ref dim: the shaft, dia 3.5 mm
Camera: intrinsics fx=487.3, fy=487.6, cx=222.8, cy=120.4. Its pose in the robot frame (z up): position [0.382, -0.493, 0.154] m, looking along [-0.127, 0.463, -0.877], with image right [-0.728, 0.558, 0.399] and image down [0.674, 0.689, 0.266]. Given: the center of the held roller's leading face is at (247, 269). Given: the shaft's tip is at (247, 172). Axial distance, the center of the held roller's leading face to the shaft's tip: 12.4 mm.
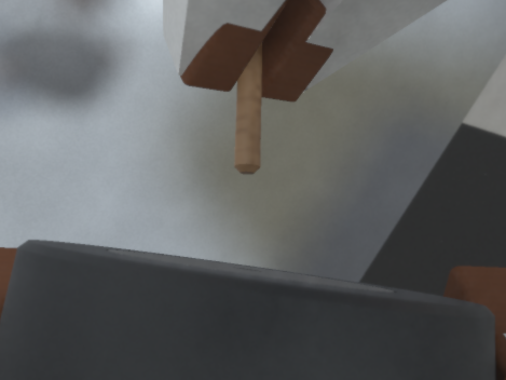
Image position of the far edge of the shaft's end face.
(247, 174)
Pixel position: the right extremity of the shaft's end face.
(254, 173)
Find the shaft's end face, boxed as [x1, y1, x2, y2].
[240, 171, 254, 174]
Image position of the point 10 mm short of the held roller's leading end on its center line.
(237, 353)
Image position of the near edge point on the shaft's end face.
(247, 171)
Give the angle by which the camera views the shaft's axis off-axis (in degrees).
77°
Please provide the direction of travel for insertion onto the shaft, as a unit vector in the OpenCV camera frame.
[0.04, -0.94, 0.33]
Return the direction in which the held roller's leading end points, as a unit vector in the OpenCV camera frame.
[0.14, -0.96, 0.26]
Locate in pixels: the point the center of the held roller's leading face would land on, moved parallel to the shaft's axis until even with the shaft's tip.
(249, 174)
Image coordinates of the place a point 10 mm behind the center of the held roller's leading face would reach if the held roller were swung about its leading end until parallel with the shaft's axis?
(245, 355)
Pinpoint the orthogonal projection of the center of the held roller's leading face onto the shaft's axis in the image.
(244, 268)
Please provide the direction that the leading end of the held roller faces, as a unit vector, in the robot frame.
[-0.78, -0.46, -0.43]
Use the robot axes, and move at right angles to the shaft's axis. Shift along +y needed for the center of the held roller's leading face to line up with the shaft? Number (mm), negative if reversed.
-0.9
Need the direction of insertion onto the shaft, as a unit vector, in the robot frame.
[-0.71, -0.48, -0.52]
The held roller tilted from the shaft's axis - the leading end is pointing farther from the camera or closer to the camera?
closer
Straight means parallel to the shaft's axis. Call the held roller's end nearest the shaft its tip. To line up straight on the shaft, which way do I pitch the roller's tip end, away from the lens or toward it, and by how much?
Away from the lens, 4°
